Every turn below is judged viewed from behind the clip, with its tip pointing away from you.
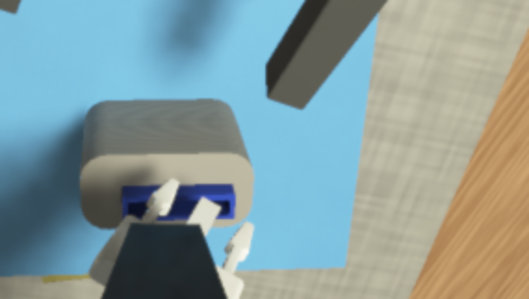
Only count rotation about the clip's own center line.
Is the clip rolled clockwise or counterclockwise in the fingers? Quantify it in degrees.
24 degrees clockwise

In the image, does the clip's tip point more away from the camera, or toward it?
Away
